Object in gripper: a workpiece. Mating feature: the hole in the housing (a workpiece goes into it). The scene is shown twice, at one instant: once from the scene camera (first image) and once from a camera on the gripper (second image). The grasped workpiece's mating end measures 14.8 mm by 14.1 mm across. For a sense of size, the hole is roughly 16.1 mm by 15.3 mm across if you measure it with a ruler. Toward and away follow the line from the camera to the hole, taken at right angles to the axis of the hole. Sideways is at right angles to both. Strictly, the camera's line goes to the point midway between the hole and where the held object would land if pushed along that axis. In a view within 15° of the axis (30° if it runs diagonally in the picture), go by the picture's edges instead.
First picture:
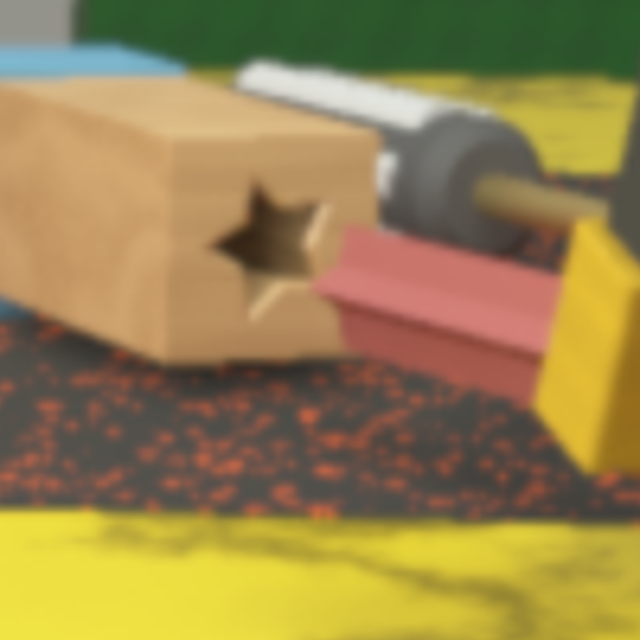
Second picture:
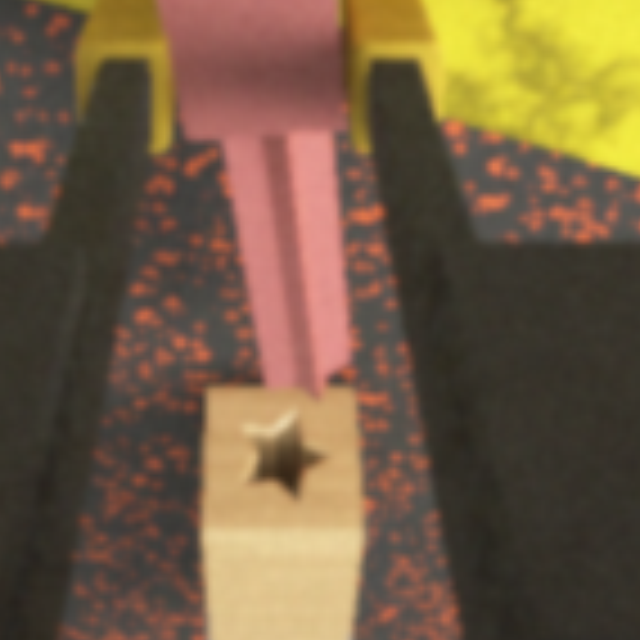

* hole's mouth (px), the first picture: (273, 246)
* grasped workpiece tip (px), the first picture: (361, 284)
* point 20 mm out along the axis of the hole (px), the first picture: (343, 270)
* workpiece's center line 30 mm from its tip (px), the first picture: (499, 322)
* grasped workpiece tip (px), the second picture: (304, 363)
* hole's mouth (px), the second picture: (282, 455)
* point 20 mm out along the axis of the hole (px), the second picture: (283, 399)
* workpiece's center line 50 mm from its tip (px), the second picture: (279, 174)
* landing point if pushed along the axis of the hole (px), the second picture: (300, 455)
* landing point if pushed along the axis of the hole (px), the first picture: (249, 246)
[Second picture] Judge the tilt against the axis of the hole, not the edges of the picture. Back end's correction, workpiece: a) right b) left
a
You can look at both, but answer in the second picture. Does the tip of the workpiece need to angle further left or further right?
Further left
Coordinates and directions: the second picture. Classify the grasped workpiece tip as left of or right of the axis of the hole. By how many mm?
right, 3.4 mm
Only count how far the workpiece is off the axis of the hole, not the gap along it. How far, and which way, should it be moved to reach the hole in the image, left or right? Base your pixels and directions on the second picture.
3.4 mm left
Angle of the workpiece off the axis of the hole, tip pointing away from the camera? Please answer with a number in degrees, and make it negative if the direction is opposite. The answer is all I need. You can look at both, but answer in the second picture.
+1
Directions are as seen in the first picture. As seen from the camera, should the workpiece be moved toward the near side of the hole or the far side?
far
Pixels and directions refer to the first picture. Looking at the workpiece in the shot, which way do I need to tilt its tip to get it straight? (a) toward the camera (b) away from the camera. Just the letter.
b
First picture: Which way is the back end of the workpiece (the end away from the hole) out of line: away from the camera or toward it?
Away from the camera
